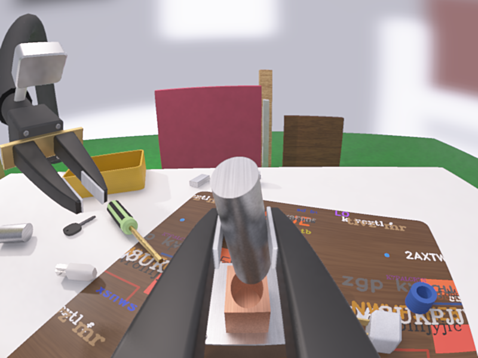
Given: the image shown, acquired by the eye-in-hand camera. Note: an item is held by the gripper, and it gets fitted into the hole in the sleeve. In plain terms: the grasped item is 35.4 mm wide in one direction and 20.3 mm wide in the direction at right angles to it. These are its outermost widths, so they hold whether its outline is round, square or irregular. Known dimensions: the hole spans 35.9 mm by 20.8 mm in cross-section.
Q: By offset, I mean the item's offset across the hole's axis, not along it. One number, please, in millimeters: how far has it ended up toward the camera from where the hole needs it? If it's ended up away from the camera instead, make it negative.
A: +9.8 mm
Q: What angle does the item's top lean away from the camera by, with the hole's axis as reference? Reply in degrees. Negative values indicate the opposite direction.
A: -7
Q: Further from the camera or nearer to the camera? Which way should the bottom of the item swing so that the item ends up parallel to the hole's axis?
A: Nearer
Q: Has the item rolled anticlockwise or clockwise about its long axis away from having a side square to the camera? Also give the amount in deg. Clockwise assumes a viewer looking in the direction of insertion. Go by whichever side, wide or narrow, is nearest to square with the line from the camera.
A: Clockwise, 7 deg
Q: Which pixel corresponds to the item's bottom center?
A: (251, 258)
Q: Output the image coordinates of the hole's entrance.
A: (246, 286)
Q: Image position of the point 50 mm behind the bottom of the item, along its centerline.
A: (234, 175)
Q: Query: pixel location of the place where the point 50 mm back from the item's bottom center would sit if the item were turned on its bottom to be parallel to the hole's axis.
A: (252, 168)
